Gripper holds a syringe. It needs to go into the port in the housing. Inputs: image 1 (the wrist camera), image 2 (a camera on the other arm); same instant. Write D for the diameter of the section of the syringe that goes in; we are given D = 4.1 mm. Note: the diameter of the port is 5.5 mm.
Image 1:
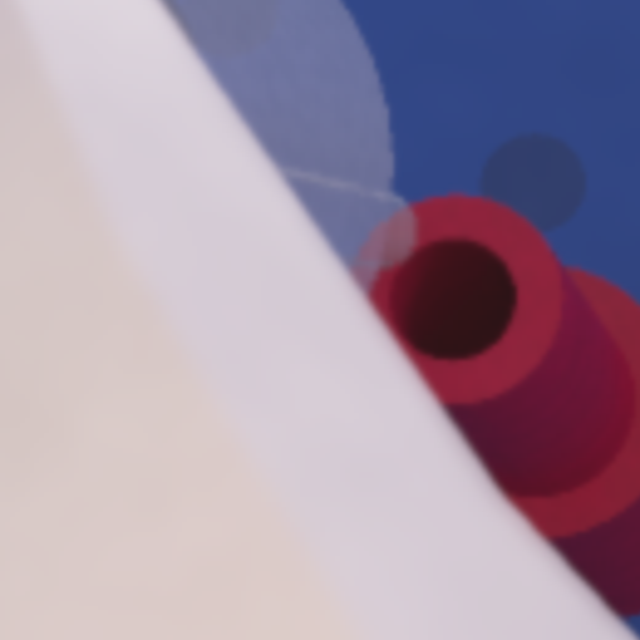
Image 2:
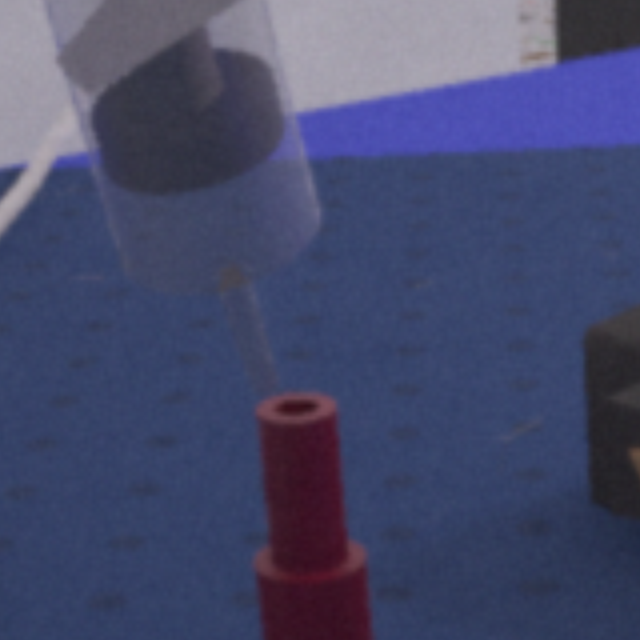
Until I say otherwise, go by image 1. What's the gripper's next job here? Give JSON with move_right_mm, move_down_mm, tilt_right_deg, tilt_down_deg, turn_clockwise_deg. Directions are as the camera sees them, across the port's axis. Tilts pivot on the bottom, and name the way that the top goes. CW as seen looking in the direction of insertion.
{"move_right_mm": 2.3, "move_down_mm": 2.8, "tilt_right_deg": 16, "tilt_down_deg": -8, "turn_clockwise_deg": 0}
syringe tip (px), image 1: (382, 230)
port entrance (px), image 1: (452, 299)
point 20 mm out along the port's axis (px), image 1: (352, 174)
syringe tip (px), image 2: (265, 387)
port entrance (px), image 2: (296, 407)
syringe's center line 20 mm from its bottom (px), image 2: (223, 246)
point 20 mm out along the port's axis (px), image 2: (283, 244)
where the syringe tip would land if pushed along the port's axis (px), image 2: (266, 406)
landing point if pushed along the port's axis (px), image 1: (394, 244)
